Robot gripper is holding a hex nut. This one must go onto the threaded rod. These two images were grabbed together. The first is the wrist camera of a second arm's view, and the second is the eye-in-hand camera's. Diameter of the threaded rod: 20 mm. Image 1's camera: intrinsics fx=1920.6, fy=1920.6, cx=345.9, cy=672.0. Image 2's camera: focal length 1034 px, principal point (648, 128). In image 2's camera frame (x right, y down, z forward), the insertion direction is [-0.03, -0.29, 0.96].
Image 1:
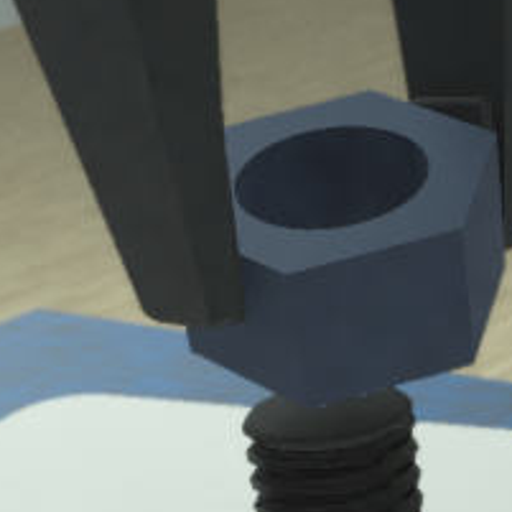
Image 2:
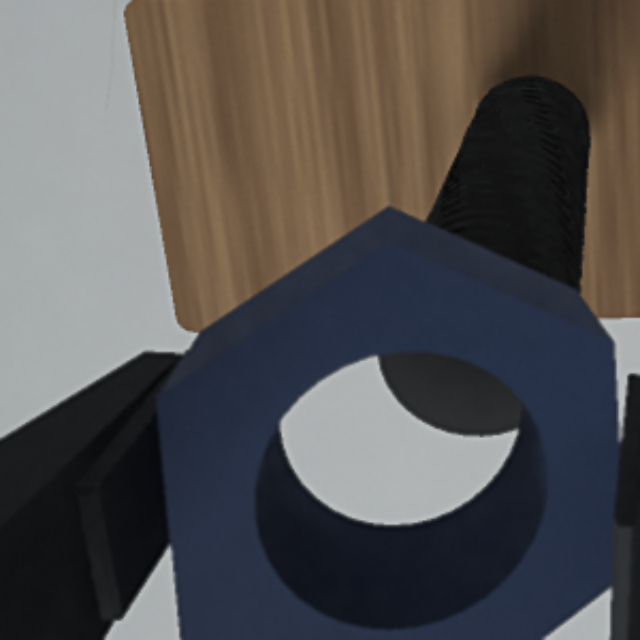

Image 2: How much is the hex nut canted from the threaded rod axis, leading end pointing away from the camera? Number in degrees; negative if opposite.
15

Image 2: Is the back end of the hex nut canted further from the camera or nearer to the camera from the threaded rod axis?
nearer

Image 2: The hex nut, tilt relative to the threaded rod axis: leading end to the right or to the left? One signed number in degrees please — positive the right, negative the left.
-8

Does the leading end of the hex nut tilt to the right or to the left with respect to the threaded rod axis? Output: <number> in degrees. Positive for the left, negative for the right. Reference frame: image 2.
8

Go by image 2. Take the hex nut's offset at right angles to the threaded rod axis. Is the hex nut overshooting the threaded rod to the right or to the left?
left

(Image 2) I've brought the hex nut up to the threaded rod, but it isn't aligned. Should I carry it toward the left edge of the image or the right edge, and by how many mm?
The right edge, 5 mm
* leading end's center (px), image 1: (350, 311)
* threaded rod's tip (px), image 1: (327, 407)
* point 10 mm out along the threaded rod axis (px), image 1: (316, 322)
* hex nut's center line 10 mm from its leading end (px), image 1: (339, 233)
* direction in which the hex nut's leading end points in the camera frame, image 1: [0.12, 0.71, 0.70]
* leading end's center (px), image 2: (404, 410)
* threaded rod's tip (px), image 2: (474, 354)
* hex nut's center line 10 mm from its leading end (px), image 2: (405, 454)
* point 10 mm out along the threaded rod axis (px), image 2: (460, 411)
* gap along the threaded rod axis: 10 mm
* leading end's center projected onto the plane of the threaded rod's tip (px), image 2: (423, 354)
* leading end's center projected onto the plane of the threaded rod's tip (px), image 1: (359, 394)

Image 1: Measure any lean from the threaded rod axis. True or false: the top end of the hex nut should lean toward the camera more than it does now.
False

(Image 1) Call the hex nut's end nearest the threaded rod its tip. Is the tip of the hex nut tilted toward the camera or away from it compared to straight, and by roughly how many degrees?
Away from the camera, 17°
